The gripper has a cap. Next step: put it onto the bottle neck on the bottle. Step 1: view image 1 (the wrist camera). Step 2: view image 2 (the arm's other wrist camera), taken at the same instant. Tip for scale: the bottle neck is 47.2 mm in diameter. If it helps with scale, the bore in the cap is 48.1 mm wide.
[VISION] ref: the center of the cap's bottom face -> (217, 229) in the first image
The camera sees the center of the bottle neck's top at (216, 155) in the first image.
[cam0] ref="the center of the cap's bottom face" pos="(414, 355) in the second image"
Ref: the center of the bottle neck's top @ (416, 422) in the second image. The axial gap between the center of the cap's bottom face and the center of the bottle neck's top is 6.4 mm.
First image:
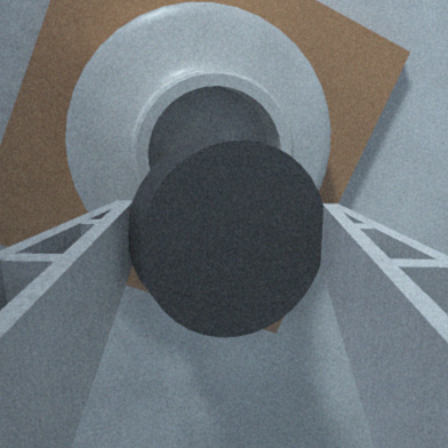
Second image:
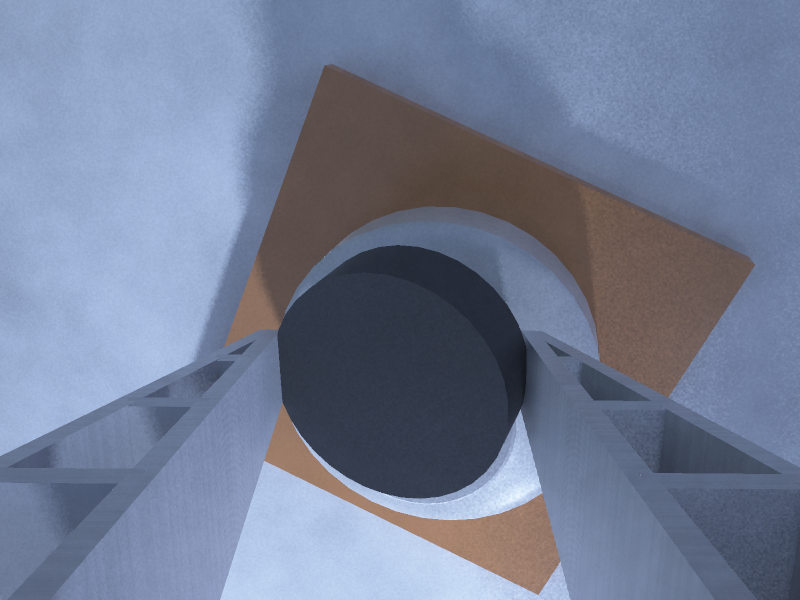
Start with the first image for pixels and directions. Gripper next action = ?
Swing the cap's back end 11° to the left and 4° toward the bottom of the picture, pivoting on its leading end. Shift the cap 1 mm to the right and 20 mm toward the top of the picture. Then push it straight on.
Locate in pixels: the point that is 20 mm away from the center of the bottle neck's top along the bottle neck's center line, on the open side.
(229, 166)
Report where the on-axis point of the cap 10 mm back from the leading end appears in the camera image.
(230, 236)
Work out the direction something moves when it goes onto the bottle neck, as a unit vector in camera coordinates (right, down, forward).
[-0.20, -0.27, 0.94]
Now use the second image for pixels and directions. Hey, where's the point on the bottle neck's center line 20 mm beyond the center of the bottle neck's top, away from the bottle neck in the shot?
(399, 467)
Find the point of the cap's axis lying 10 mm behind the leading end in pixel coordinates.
(397, 376)
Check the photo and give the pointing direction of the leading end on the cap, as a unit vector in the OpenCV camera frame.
[0.38, -0.38, 0.84]
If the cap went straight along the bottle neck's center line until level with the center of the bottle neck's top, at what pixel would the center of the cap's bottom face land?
(419, 344)
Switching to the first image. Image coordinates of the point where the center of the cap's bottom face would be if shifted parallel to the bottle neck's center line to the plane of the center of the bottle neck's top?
(213, 223)
